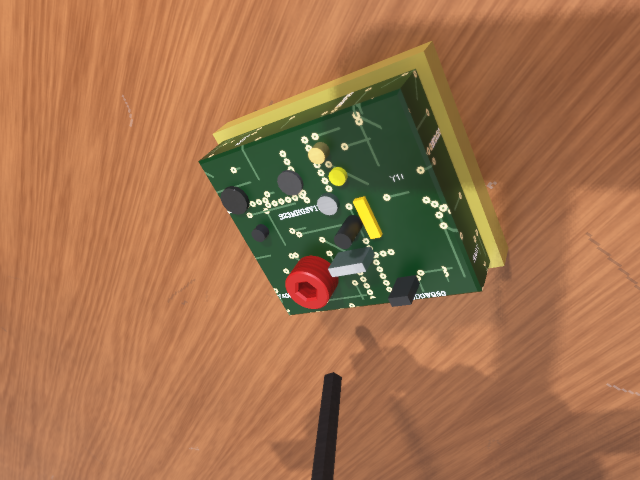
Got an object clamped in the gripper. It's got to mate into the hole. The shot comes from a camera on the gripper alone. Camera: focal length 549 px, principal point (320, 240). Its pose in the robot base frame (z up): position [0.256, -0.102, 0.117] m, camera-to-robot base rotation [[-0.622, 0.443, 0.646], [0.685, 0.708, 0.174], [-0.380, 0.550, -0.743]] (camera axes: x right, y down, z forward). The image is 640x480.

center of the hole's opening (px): (306, 291)
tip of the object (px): (332, 379)
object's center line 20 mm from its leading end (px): (326, 436)
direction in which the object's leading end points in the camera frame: [0.09, -0.44, 0.89]
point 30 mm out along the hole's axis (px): (251, 376)
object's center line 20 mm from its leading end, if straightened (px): (302, 441)
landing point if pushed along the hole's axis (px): (343, 357)
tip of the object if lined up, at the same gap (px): (293, 311)
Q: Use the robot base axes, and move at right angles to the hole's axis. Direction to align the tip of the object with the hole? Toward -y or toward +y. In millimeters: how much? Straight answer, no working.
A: 22 mm -y
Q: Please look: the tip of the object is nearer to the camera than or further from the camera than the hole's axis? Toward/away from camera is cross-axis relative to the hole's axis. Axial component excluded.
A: further
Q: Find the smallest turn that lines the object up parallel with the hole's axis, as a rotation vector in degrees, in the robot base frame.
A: [6, 19, 0]
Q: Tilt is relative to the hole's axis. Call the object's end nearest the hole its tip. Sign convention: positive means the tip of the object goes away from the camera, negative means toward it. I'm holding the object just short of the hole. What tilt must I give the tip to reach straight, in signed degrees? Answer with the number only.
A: -16
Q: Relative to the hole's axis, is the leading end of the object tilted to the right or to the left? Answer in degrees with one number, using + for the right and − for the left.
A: -12
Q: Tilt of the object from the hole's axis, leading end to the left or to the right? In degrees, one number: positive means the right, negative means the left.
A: -12
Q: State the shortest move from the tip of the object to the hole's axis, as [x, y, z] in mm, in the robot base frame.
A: [-8.1, -22.0, 0.0]
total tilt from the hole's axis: 20 degrees
